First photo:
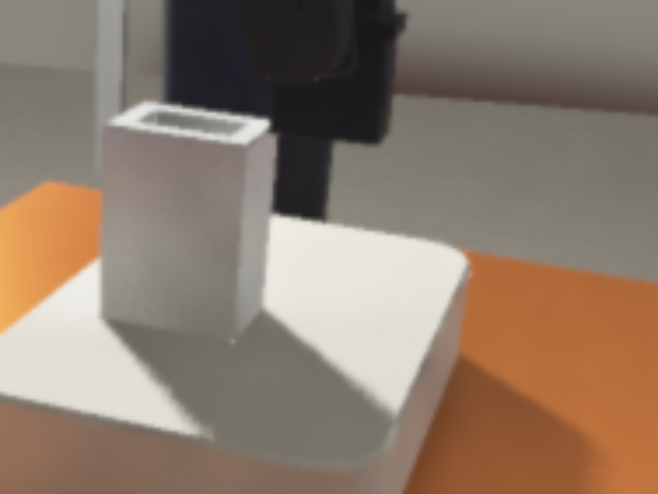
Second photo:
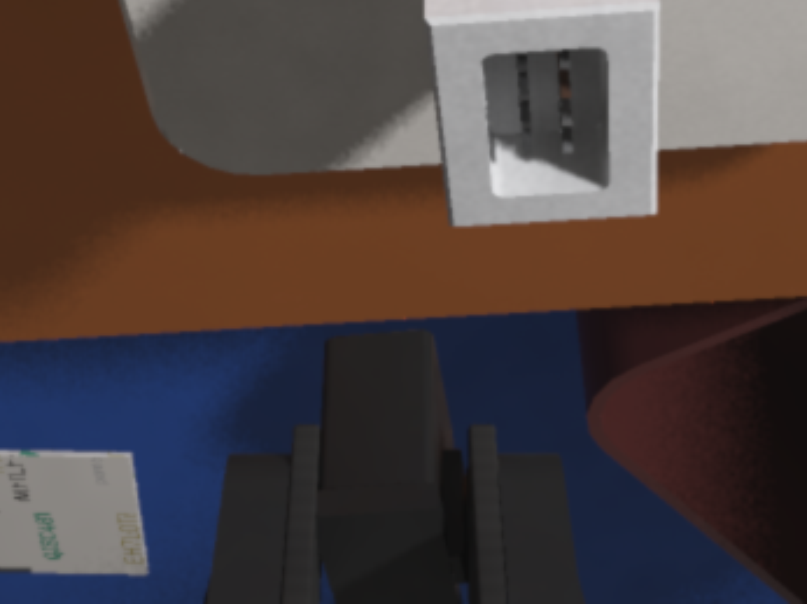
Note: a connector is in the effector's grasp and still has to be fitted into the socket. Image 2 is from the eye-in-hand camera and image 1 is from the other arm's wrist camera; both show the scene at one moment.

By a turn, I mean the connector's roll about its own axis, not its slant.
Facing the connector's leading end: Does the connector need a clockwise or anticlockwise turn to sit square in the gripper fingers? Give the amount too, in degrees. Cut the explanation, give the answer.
anticlockwise, 8°
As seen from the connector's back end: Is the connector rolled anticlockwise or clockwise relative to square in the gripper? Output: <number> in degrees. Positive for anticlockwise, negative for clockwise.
8
